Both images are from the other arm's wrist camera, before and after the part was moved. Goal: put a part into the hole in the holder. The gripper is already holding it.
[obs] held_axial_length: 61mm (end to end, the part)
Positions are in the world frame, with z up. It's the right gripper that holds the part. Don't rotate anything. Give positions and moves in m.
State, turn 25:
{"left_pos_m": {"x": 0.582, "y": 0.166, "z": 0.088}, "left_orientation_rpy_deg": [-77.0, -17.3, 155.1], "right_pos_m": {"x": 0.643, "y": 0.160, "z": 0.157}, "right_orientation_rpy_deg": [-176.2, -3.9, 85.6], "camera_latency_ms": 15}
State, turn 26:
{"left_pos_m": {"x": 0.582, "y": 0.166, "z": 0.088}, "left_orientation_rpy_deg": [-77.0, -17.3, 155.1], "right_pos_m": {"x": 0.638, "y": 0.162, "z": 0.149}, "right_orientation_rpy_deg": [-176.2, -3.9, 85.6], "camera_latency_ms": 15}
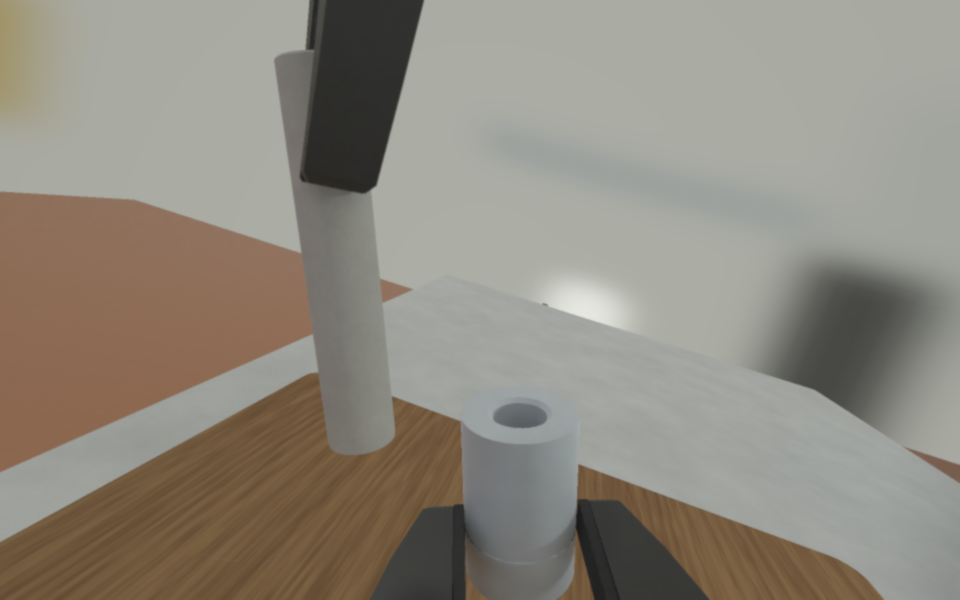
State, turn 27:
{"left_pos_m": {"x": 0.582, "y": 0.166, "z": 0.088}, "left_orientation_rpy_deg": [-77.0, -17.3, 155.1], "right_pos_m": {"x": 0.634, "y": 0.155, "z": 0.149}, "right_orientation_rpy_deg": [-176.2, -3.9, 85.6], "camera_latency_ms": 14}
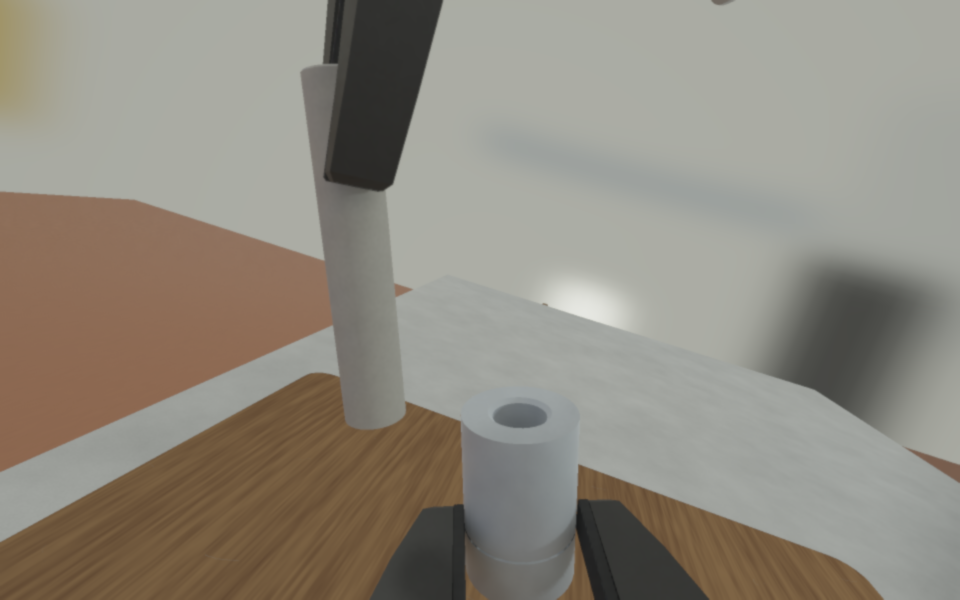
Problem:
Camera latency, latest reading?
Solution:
14 ms
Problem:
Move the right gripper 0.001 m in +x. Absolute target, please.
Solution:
{"x": 0.635, "y": 0.155, "z": 0.149}
